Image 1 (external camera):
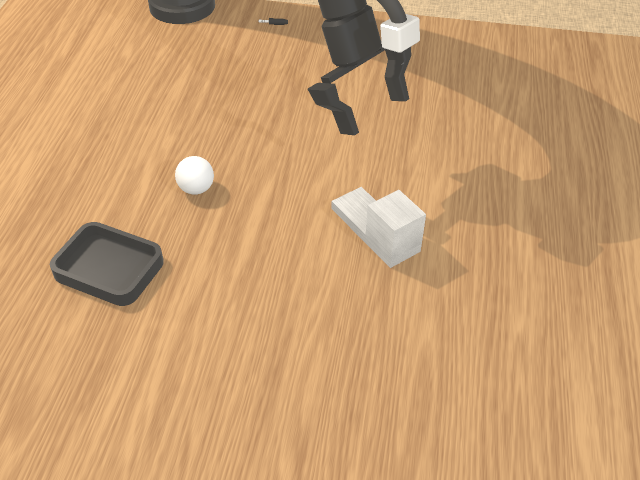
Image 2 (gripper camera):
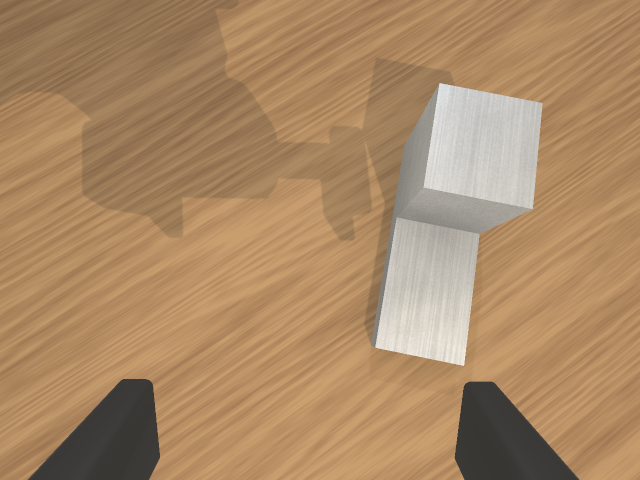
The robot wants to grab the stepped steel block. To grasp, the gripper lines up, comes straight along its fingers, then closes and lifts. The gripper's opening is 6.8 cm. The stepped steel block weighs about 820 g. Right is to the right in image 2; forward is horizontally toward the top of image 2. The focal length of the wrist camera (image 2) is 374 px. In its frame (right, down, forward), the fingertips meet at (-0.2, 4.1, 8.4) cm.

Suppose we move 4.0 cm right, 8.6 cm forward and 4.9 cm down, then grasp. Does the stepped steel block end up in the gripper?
No
